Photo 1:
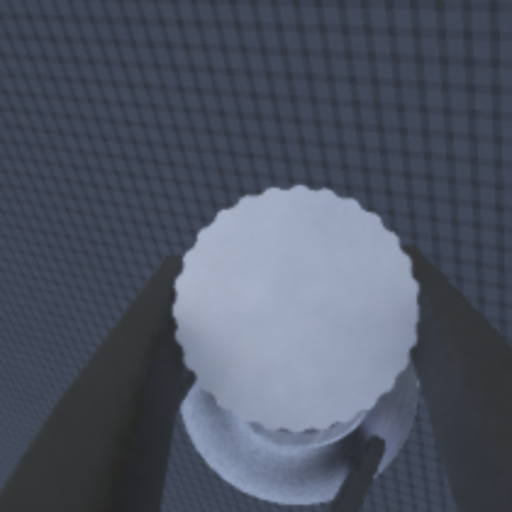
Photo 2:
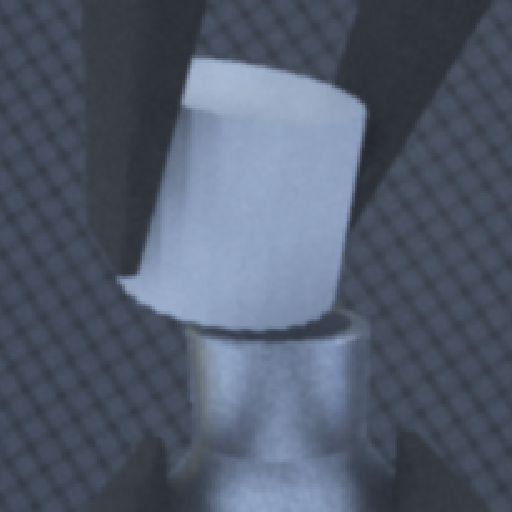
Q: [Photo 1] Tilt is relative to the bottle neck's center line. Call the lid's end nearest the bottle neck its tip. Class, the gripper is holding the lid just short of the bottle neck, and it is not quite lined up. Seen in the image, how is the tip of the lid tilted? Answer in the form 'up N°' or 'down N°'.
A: up 14°
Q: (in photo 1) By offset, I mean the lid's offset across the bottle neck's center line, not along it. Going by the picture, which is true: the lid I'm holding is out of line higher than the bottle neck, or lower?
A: higher
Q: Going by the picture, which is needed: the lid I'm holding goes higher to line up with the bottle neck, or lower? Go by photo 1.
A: lower
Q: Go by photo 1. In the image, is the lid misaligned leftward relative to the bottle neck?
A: Yes
